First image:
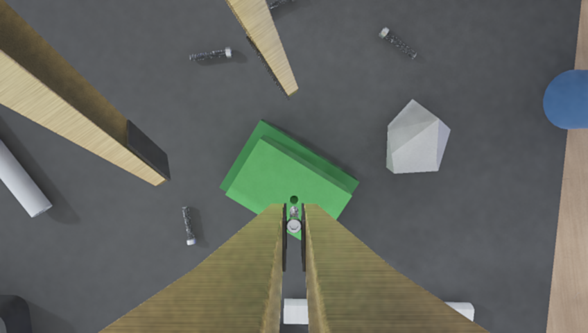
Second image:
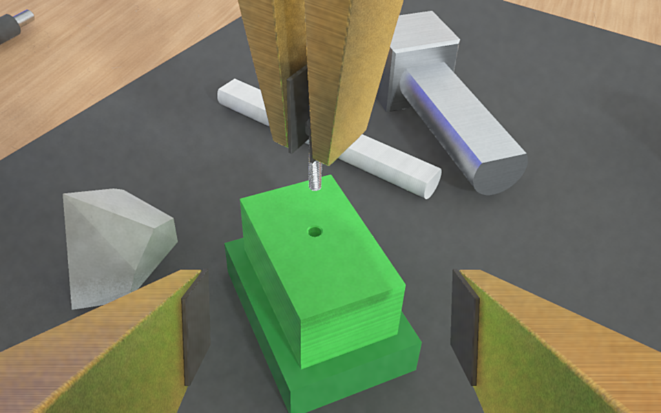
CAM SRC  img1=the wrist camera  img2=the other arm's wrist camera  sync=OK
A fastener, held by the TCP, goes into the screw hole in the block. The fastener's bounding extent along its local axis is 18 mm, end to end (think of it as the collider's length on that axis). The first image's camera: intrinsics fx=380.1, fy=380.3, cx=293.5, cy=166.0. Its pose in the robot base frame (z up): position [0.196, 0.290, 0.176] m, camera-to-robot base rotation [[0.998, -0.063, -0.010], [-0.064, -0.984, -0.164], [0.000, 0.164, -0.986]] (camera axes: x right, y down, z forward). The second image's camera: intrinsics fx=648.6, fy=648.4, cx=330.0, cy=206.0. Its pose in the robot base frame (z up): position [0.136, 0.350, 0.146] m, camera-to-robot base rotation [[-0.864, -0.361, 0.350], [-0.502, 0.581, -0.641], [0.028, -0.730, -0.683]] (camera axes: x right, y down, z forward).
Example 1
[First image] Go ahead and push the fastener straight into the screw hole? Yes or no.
Yes. It's lined up and straight, so push it straight in.
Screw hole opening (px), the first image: (294, 199)
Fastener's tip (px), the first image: (294, 209)
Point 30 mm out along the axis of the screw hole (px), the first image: (294, 224)
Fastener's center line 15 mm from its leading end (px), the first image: (294, 222)
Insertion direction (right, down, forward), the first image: [0.00, -0.16, 0.99]
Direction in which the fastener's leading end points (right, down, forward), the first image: [0.00, -0.16, 0.99]
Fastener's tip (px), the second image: (315, 187)
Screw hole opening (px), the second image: (314, 231)
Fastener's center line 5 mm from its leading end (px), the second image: (315, 170)
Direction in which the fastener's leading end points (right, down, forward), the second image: [-0.03, 0.73, 0.69]
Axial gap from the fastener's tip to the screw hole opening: 14.7 mm
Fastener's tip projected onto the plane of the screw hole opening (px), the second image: (314, 231)
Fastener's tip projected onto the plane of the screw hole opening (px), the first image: (294, 199)
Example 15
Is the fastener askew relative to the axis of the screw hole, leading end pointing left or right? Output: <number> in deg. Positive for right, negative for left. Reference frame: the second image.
0
